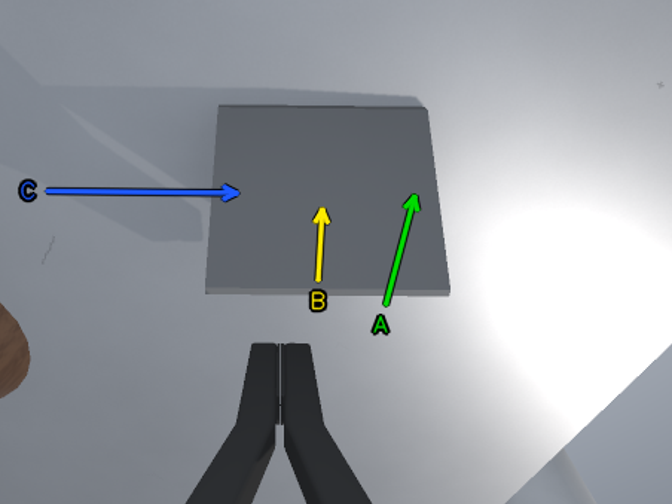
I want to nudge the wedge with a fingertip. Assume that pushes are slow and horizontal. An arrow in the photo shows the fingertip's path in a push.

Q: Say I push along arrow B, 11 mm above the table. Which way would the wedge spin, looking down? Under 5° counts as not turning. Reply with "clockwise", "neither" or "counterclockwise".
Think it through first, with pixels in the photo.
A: The push goes from (318, 279) to (322, 209).
In the photo, it goes mostly up.
The center of mass is at (321, 199). Projected to the push's height, it's at (321, 194).
The push's line passes through the center of mass.
Pushing up, through the center of mass, slides it with almost no turn.
Answer: neither
